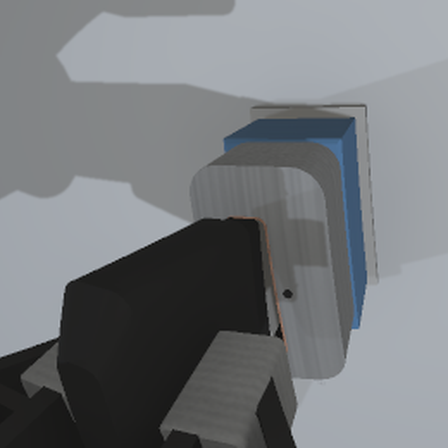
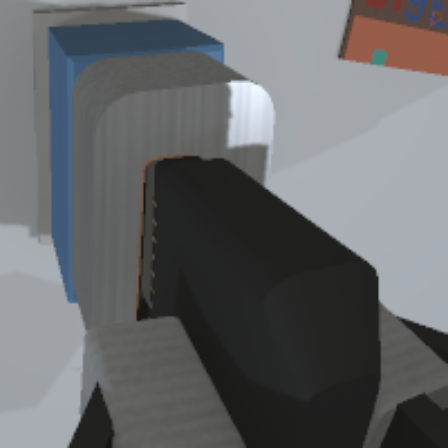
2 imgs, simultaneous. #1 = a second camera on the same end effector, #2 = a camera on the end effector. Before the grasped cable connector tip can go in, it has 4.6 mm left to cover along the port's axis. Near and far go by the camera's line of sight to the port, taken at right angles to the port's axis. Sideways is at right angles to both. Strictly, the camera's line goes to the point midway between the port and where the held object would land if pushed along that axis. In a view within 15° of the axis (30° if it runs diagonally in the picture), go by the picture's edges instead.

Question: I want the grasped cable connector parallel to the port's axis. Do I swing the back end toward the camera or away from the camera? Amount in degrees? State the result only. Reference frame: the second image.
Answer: away, 8°
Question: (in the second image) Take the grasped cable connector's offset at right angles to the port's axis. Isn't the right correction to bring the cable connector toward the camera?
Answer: No
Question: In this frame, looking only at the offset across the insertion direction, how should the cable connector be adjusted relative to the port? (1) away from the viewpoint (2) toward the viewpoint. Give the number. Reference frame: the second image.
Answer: 1
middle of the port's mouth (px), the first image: [256, 291]
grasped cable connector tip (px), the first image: [249, 295]
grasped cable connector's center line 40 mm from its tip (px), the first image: [142, 403]
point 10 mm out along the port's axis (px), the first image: [241, 316]
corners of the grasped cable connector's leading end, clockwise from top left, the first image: [224, 216], [259, 219], [275, 366], [242, 361]
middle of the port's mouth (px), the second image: [165, 252]
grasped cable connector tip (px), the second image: [175, 258]
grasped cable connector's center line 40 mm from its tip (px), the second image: [278, 417]
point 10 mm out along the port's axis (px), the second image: [184, 286]
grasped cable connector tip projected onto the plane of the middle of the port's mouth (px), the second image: [166, 244]
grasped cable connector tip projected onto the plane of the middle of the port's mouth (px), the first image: [255, 285]
